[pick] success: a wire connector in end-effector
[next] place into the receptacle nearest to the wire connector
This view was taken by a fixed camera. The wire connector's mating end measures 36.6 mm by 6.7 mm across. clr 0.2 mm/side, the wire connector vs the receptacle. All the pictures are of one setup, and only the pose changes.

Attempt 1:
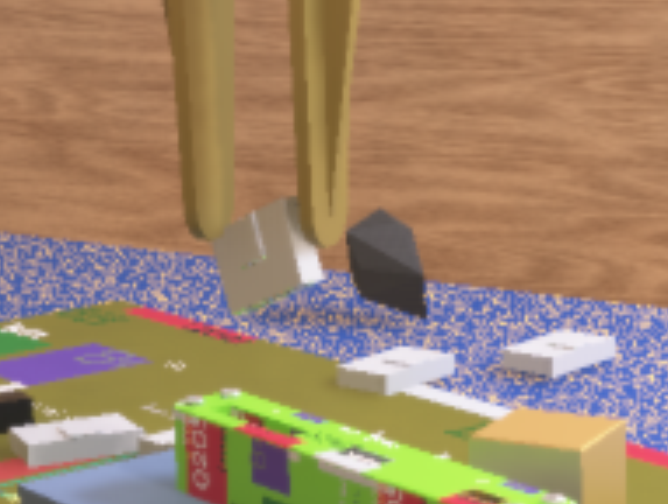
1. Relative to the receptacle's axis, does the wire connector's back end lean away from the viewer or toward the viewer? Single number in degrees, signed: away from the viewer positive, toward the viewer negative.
+18
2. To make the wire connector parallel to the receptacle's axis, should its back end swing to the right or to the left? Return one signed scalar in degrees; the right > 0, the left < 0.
+13

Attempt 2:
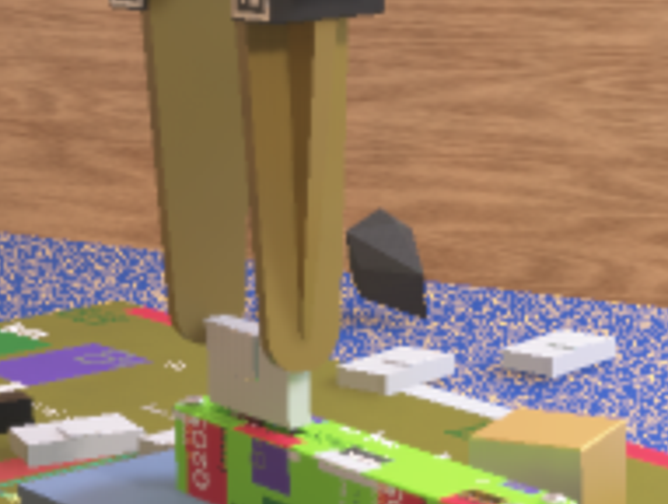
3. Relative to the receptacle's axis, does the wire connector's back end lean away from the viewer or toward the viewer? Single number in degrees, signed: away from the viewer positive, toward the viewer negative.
0
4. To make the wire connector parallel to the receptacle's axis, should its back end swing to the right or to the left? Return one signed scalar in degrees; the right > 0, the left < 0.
0
